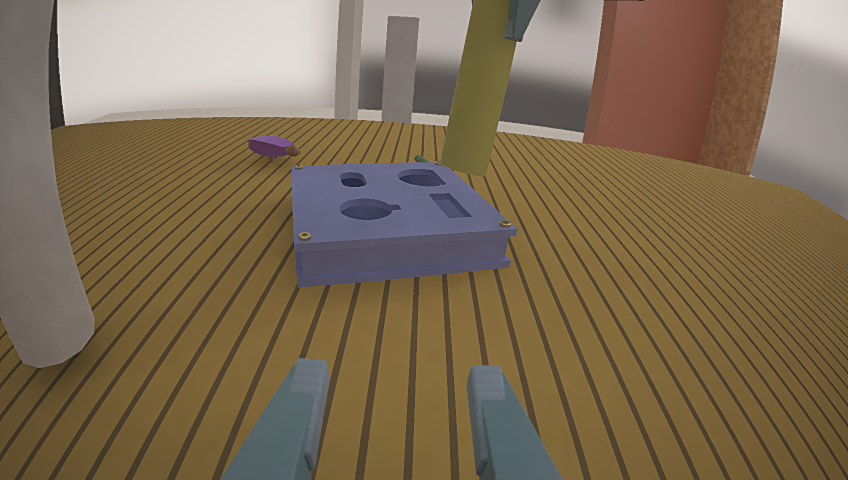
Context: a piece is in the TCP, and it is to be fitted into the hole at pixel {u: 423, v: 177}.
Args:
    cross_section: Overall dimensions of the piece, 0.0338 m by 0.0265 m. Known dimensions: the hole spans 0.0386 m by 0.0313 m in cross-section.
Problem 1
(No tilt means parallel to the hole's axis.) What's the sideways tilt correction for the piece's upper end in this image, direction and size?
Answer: Left, 6°

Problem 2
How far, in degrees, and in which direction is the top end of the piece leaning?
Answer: 6° to the right

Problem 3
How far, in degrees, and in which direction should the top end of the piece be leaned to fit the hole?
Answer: 6° to the left

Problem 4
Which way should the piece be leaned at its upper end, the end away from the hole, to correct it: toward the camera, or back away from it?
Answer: Toward the camera

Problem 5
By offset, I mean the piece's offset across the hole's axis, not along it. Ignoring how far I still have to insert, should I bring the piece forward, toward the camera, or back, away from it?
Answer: I should bring it back.

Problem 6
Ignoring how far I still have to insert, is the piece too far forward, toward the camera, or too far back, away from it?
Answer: It's too far forward.

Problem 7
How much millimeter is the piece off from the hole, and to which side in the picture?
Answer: 27.8 mm to the right

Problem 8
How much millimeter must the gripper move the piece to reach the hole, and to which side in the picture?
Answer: 27.8 mm to the left
